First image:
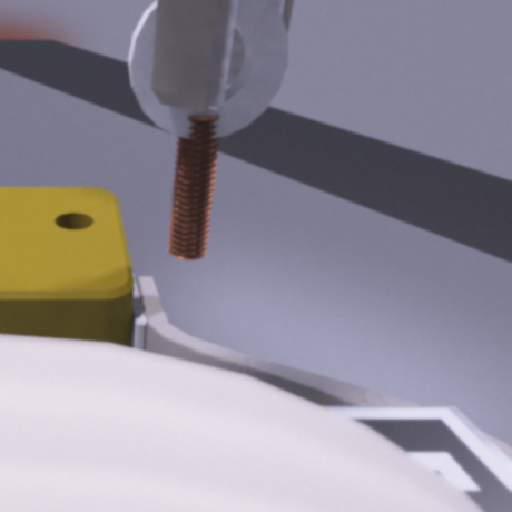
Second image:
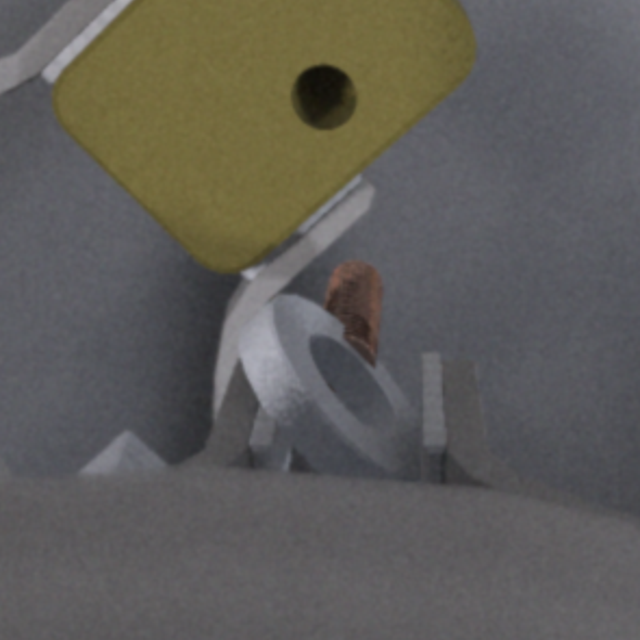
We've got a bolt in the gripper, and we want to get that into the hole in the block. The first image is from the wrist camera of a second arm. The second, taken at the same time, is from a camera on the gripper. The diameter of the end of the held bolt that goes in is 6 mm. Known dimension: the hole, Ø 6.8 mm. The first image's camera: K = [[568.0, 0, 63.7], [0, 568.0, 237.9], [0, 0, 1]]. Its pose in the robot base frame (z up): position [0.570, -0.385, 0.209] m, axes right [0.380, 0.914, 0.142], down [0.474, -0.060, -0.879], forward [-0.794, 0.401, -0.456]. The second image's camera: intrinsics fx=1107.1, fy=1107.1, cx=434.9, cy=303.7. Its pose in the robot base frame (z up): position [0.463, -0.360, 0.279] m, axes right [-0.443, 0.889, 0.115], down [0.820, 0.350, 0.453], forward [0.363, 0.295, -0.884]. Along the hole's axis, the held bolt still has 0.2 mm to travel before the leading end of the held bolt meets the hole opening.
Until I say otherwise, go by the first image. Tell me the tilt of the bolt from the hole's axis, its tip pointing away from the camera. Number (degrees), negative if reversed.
0
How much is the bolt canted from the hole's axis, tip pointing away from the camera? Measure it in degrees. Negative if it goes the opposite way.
0
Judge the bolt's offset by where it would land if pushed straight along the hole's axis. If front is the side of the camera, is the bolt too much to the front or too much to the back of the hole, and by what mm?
Too much to the front, 9.2 mm.
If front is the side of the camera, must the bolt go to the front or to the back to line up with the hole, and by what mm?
To the back, 9.2 mm.
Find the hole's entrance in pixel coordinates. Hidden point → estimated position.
(74, 221)
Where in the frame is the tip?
(186, 252)
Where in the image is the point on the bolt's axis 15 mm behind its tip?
(196, 159)
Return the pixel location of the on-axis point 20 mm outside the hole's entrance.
(75, 105)
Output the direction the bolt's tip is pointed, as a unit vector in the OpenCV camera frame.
[0.01, 0.89, 0.46]
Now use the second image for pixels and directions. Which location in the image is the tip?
(356, 284)
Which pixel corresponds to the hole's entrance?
(324, 97)
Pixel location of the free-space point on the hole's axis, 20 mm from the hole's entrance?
(306, 140)
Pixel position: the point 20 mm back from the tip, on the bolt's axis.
(345, 357)
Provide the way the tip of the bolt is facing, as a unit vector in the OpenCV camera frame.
[-0.01, -0.35, 0.94]
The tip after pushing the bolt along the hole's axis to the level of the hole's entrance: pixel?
(356, 284)
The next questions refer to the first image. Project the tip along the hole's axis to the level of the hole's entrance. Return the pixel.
(186, 253)
